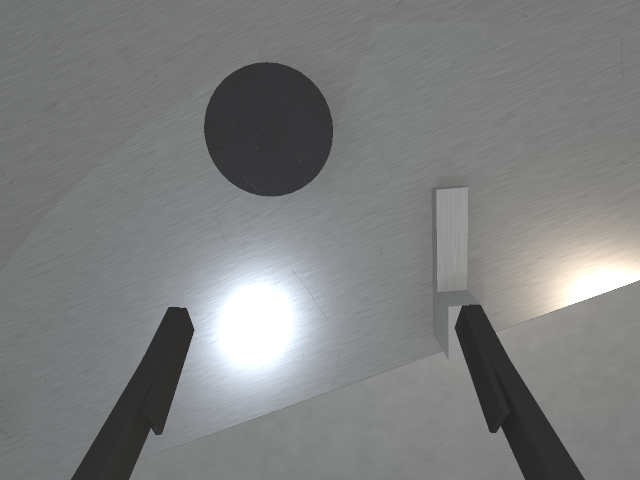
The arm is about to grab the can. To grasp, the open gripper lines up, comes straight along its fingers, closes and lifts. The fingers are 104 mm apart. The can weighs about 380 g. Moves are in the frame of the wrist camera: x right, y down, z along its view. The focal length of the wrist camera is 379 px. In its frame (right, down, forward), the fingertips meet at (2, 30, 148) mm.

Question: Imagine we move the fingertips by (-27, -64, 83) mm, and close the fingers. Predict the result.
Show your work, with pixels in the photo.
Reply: Open fingertips: (193, 185) and (364, 183)
Their height above the table: 104 mm
Way in: clear.
The fingers overlap it by 8 mm from their tips.
They meet a corner or a slope.
That's too steep for friction to hold.
Answer: It slips out as the fingers close.
